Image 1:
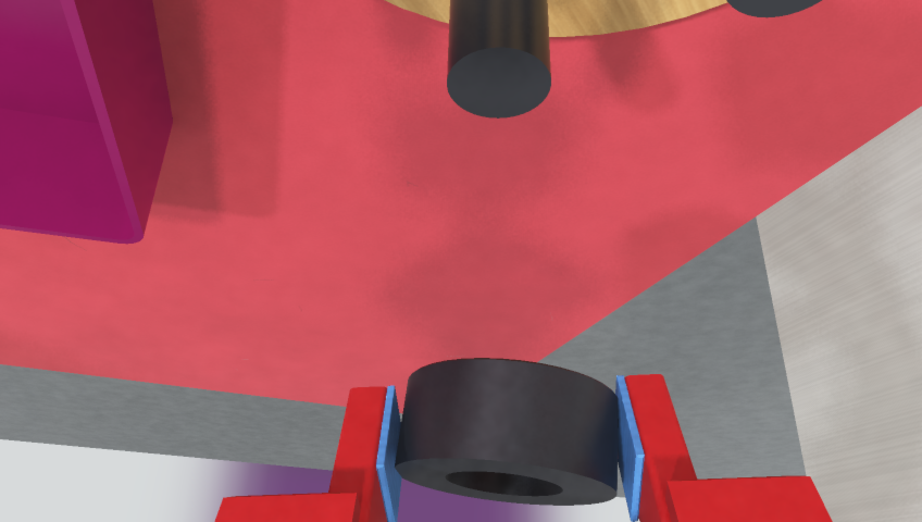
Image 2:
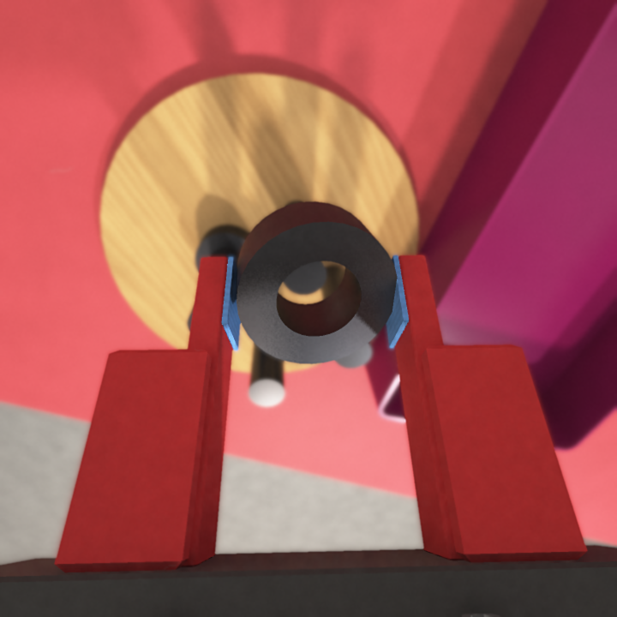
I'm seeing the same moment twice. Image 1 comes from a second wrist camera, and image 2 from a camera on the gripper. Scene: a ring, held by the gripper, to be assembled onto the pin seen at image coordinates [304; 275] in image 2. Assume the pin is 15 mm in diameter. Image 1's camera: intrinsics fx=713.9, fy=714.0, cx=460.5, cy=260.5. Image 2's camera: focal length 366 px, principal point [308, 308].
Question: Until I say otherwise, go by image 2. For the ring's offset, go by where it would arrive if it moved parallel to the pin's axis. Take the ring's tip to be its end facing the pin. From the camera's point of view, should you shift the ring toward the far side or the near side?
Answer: The far side
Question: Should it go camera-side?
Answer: No.
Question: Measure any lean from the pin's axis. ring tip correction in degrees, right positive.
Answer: 5
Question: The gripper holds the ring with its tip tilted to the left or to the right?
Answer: The tip is tilted to the left.
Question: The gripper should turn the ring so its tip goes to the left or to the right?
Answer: So the tip goes to the right.
